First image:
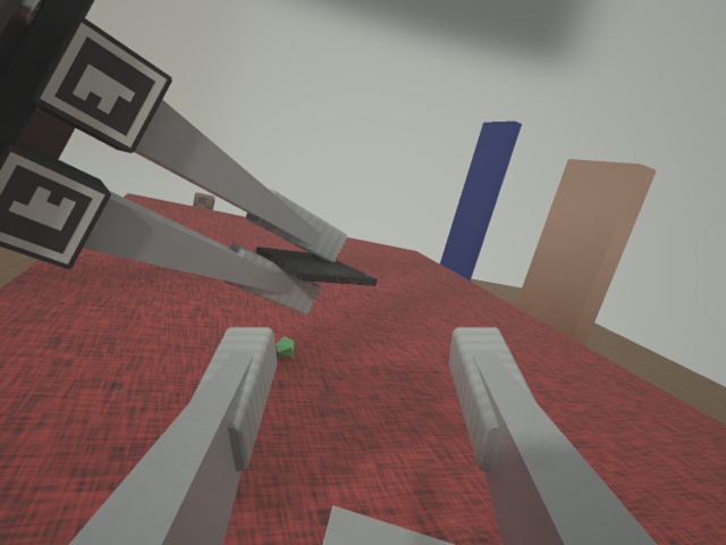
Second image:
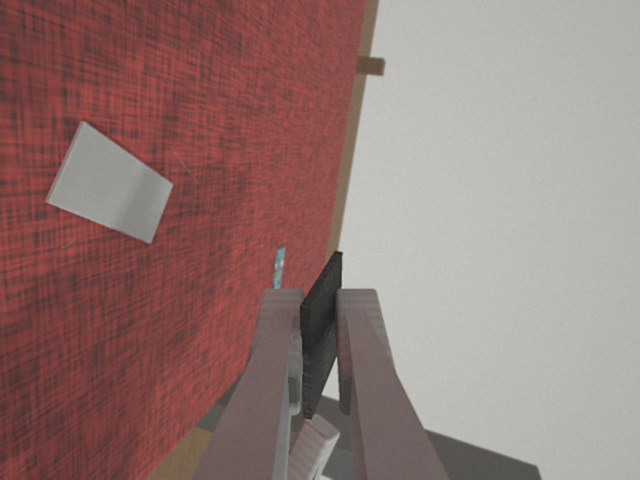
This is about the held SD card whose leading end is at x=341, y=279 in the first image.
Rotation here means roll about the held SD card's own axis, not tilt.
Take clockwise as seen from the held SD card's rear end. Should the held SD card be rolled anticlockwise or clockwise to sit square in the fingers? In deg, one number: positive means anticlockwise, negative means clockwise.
18

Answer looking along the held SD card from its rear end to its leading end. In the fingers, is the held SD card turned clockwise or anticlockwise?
clockwise

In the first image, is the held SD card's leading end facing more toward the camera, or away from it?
toward

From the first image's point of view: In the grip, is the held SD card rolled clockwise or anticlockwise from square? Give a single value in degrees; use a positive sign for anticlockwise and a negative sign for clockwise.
18

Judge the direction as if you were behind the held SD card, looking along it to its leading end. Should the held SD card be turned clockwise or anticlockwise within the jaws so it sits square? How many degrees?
18° anticlockwise
